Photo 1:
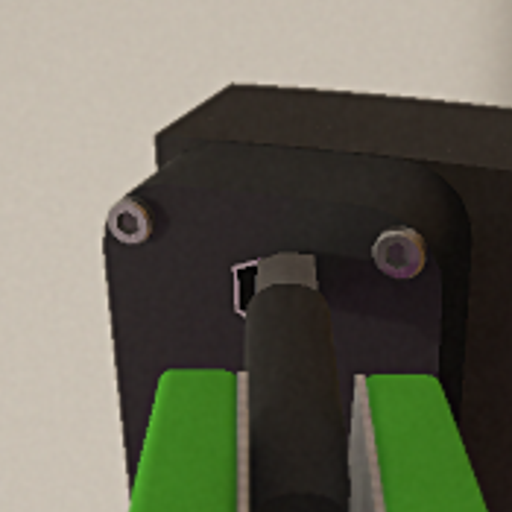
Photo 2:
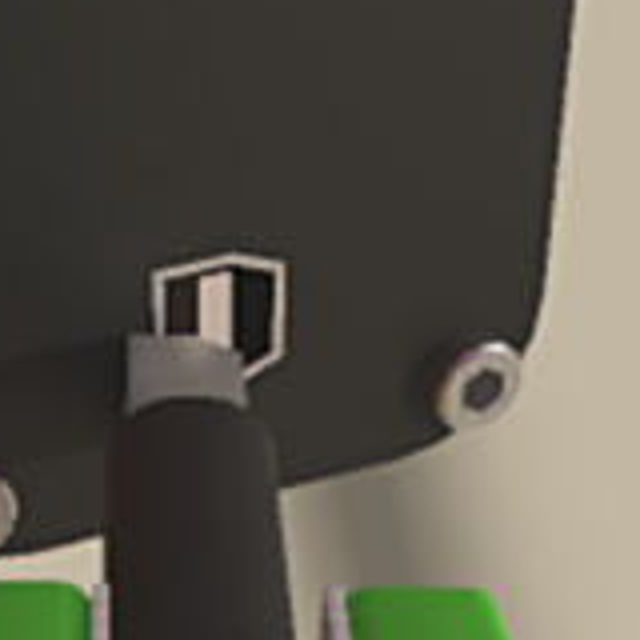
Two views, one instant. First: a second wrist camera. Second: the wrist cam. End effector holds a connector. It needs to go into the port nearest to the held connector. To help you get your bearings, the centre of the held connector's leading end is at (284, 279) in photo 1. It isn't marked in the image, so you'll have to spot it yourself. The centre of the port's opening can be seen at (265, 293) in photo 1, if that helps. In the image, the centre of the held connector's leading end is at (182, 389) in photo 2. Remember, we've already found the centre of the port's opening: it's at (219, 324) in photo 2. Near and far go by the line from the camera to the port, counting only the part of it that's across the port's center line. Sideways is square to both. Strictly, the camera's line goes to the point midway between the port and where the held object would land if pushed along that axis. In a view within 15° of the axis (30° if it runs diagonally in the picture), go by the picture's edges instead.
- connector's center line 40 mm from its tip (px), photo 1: (295, 464)
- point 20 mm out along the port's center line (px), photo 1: (206, 361)
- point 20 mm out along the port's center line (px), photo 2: (357, 478)
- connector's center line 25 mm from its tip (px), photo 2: (194, 597)
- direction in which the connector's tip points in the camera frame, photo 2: [0.03, -0.61, 0.79]
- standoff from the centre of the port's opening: 2 mm
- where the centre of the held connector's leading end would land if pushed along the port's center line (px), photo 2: (173, 378)
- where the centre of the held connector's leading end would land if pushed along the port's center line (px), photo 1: (288, 275)
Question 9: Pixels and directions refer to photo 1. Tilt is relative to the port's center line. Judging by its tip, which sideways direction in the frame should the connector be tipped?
Right
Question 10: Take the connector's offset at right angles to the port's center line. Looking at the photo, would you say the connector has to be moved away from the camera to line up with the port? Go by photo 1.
Yes
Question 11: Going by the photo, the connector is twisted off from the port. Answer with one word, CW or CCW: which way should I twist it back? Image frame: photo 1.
CCW
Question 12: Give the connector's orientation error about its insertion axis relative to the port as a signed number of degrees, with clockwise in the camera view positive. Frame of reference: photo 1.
4°
